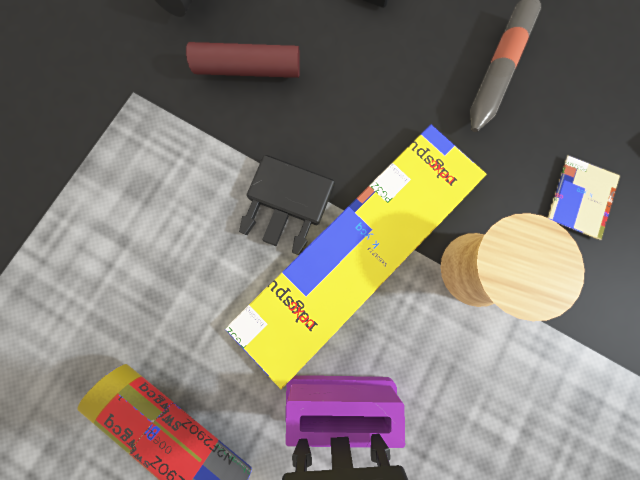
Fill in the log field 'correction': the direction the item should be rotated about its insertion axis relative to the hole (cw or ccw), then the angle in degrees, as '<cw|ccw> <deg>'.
cw 5
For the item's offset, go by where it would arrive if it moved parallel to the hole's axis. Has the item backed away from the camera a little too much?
Yes
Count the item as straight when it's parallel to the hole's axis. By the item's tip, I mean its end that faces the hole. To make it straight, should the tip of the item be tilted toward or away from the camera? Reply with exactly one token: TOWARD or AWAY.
AWAY
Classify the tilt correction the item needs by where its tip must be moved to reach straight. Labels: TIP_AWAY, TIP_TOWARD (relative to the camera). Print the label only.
TIP_AWAY
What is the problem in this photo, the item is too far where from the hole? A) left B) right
A
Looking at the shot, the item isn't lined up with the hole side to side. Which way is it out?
Left
